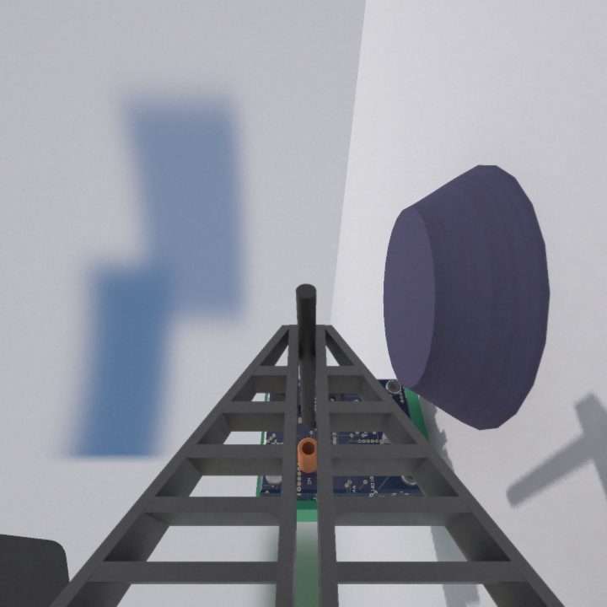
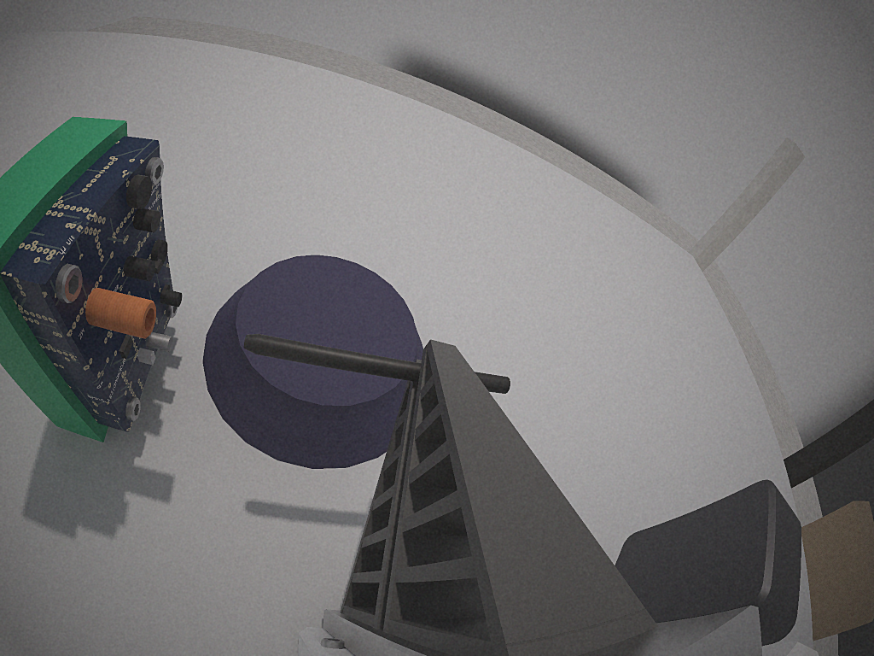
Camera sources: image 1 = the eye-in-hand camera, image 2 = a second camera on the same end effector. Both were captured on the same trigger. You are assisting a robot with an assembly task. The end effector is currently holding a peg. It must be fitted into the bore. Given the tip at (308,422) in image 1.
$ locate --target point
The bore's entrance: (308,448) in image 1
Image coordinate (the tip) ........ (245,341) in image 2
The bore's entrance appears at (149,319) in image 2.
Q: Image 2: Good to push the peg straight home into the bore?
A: Yes. It's lined up and straight, so guide it straight in.
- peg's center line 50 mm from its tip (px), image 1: (306,316)
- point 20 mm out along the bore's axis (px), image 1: (308,423)
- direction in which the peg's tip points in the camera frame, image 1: [0.01, 0.69, 0.72]
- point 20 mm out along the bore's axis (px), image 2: (239,339)
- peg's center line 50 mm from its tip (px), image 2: (477,381)
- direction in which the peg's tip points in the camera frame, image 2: [-0.93, -0.19, -0.33]
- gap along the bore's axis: 21 mm
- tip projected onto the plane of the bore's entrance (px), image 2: (149,320)
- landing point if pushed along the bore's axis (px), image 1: (308,448)
